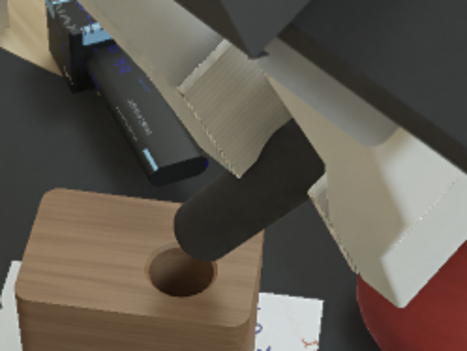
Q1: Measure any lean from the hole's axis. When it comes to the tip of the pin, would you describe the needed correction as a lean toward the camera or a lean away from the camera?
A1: Toward
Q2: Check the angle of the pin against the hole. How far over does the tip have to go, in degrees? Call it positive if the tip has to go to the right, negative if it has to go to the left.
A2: +25.2°
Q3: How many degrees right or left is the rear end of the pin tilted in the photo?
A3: 25.2° right.
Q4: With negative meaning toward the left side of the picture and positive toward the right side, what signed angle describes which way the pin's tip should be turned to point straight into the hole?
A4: +25.2°
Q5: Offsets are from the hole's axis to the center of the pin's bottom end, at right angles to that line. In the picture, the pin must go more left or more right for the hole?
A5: More left
